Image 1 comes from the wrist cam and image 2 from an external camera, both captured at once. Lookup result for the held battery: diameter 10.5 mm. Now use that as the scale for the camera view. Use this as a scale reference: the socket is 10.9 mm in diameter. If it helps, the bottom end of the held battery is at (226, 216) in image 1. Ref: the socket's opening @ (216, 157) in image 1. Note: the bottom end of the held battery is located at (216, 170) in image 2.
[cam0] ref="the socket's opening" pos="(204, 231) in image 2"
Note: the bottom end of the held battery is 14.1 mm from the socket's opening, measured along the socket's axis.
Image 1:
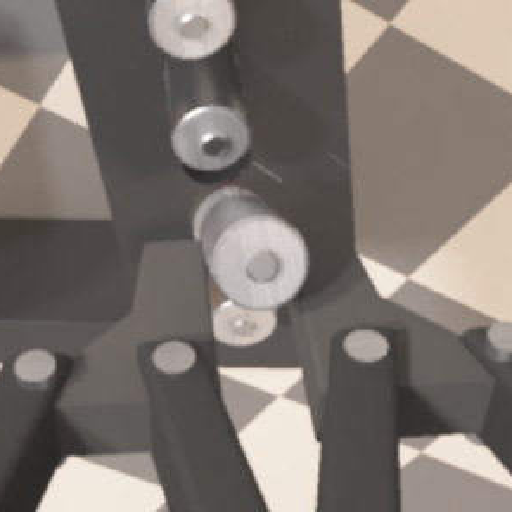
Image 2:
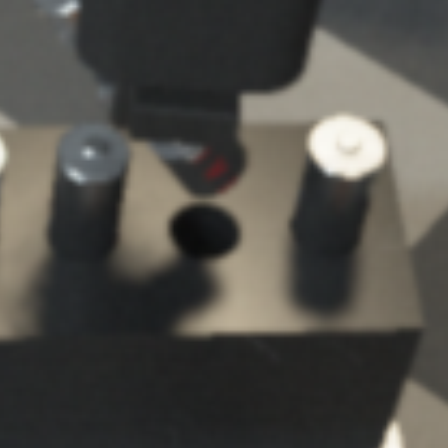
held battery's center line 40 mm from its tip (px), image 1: (256, 259)
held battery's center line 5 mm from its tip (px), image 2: (200, 150)
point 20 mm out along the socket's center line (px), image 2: (222, 144)
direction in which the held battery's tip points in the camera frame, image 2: [0.53, 0.51, 0.67]
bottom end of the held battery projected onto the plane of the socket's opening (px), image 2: (204, 230)
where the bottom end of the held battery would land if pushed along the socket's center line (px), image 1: (216, 157)

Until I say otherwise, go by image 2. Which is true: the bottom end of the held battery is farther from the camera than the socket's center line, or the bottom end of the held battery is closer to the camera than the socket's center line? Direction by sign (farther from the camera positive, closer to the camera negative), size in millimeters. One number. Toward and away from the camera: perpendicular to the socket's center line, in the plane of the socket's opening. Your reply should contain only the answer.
0.1

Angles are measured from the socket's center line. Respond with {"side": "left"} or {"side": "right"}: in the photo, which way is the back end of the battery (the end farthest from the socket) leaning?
{"side": "left"}

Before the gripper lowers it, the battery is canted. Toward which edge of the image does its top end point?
Left

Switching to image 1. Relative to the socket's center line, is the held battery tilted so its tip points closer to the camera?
no

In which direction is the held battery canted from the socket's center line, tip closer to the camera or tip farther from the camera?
farther
